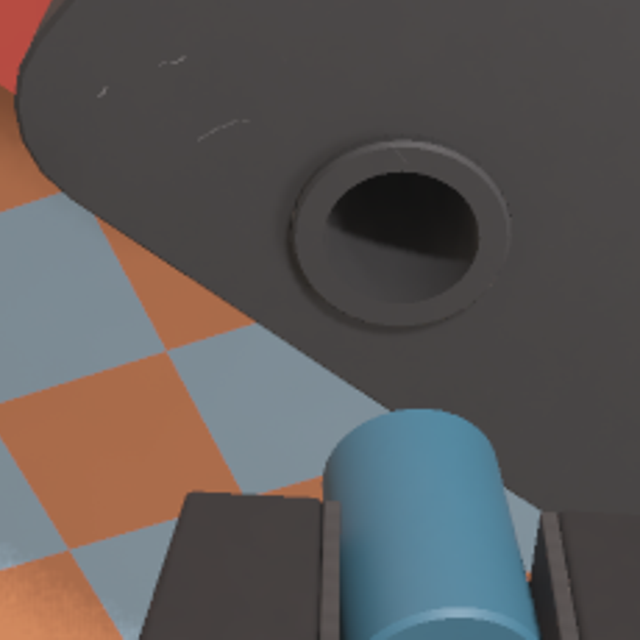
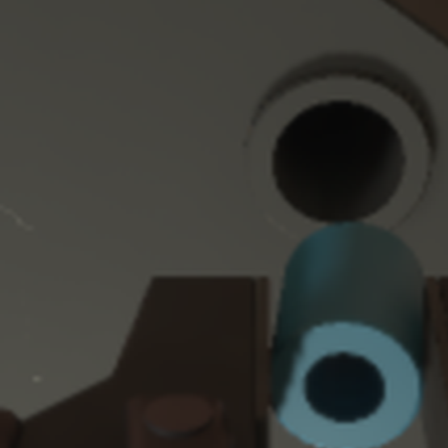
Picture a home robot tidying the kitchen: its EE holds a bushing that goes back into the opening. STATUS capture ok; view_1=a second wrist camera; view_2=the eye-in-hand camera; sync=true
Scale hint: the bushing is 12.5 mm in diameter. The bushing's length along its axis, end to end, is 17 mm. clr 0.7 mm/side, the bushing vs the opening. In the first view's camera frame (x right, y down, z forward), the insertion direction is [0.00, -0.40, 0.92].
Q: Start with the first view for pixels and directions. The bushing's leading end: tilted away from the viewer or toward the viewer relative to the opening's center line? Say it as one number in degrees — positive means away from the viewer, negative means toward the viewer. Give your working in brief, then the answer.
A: Leading end at [410, 478]
10 mm back along its center line: [429, 592]
If it were straight, that would be at [415, 591]
The difference has a component of 1.5 px away from the viewer
At about 11.56 px/mm, that's 1.5 / 11.56 = 0.1 mm
Its rear end leans asin(0.1 / 10) = 1° that way, so its leading end points toward the viewer
Answer: -1
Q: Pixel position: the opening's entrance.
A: [401, 239]
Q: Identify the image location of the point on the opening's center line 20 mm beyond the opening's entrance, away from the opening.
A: [409, 387]
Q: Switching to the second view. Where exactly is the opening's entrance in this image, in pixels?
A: [338, 163]
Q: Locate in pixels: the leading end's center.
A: [353, 286]
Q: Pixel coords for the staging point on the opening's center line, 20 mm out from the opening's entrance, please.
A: [347, 249]
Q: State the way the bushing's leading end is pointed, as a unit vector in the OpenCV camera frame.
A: [0.09, -0.51, 0.86]
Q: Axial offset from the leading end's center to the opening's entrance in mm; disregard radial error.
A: 28.8 mm
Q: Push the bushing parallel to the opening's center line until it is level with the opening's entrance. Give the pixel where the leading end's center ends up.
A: [340, 156]
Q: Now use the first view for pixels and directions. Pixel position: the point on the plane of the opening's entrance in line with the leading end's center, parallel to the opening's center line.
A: [398, 246]
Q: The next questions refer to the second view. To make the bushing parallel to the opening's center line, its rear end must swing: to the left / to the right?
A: Right
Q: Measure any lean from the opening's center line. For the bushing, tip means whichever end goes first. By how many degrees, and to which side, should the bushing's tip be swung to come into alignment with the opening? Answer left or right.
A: 5 degrees, left
